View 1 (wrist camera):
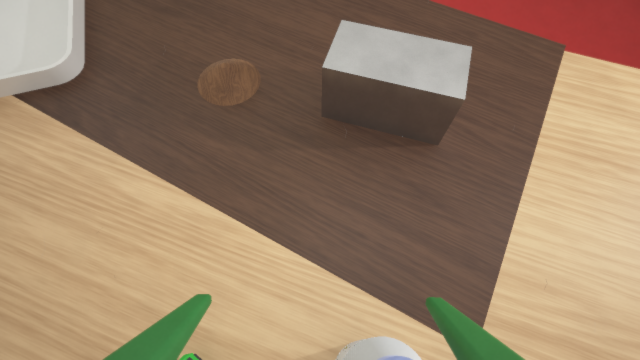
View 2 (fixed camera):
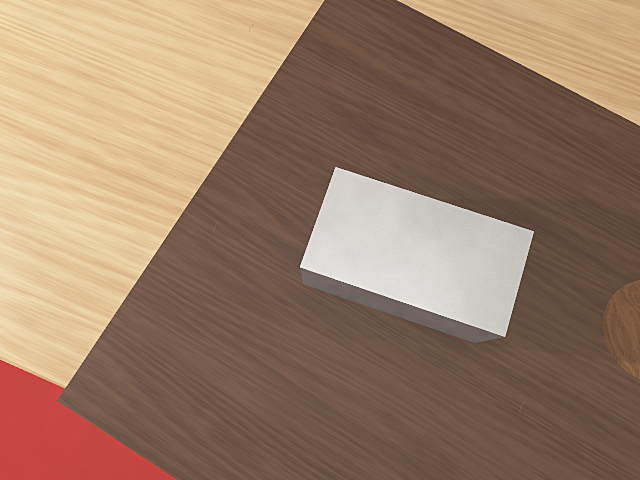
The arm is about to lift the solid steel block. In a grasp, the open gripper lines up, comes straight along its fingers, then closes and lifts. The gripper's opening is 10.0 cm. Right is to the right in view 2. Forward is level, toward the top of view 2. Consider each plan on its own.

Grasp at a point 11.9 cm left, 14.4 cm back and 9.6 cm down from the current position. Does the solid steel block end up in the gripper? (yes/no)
no

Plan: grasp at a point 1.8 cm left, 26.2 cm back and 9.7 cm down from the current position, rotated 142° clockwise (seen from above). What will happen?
The fingers miss it, and close on air.

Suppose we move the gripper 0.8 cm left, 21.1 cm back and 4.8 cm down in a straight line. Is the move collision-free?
No

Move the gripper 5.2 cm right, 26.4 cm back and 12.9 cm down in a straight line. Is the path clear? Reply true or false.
false
